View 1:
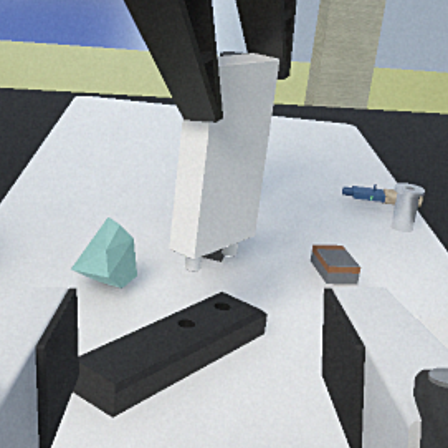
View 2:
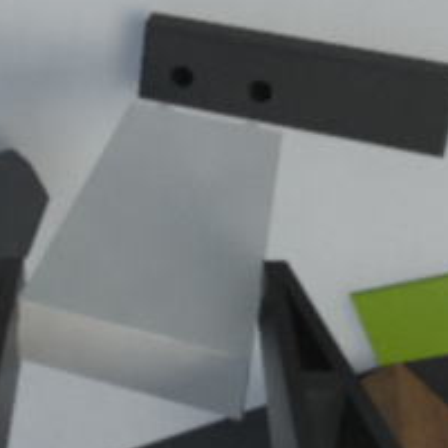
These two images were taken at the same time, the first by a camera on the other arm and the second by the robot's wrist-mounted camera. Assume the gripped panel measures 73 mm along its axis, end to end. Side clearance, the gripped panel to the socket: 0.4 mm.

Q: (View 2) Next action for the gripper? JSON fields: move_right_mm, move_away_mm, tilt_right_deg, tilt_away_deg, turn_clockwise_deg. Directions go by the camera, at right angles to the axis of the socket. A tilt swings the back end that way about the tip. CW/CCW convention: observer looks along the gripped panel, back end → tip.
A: {"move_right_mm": -0.1, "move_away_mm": 0.0, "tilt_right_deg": 0, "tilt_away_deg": 0, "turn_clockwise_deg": 0}
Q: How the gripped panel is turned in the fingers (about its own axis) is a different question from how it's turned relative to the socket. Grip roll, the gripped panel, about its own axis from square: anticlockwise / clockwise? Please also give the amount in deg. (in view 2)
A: clockwise, 5 degrees
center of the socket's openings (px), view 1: (204, 314)
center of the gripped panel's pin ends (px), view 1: (211, 261)
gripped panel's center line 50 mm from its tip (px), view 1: (227, 125)
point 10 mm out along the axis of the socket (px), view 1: (207, 290)
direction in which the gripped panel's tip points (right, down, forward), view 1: [-0.11, 0.94, 0.33]
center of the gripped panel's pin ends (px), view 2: (208, 122)
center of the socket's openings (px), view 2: (220, 83)
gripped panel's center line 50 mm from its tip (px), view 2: (161, 259)
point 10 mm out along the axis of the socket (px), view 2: (214, 100)
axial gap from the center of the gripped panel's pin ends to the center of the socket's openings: 21 mm
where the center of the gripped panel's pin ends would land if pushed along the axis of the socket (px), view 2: (221, 84)
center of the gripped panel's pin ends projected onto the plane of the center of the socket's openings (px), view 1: (204, 314)
